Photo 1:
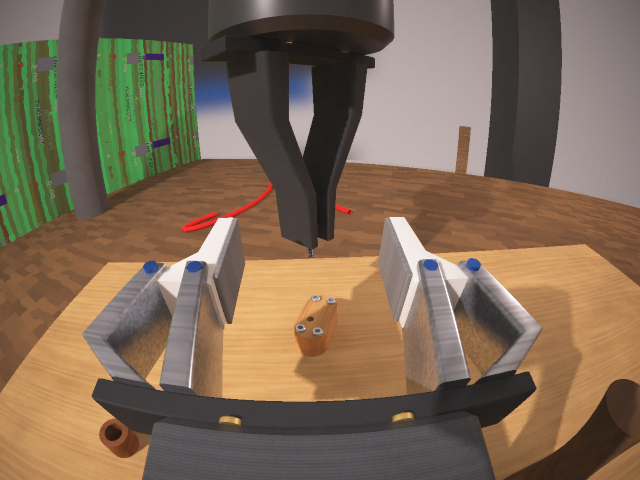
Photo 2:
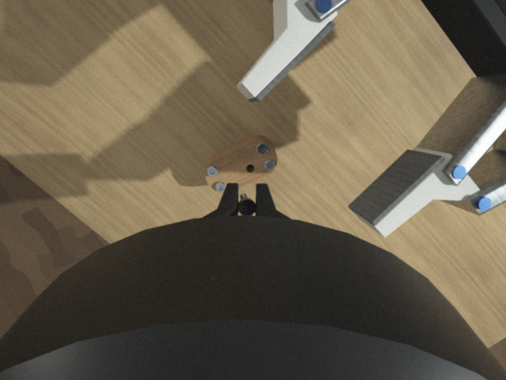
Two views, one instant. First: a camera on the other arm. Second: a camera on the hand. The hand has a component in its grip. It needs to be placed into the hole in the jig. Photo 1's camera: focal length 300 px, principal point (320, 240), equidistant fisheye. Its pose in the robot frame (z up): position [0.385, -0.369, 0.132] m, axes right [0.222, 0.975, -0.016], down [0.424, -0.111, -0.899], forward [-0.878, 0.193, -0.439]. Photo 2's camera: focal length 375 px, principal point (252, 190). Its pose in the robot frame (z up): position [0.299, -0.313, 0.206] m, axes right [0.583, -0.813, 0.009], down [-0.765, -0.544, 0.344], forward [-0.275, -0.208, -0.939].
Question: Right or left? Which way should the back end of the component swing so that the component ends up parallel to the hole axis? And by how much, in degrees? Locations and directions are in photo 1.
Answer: right, 1°

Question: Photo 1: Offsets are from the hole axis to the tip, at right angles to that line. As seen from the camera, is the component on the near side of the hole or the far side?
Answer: far

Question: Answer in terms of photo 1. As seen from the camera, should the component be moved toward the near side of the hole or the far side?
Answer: near
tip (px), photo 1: (311, 256)
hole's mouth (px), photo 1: (310, 318)
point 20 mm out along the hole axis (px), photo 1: (309, 291)
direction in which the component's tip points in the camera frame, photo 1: [0.02, 0.83, 0.56]
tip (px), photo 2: (243, 196)
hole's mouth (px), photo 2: (250, 168)
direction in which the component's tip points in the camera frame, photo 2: [-0.12, -0.26, 0.96]
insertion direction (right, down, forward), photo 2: [-0.01, -0.34, 0.94]
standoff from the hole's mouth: 40.3 mm
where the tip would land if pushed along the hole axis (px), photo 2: (244, 169)
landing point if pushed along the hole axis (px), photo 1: (313, 315)

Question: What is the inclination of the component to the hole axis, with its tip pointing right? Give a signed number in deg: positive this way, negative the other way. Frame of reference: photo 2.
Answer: -6
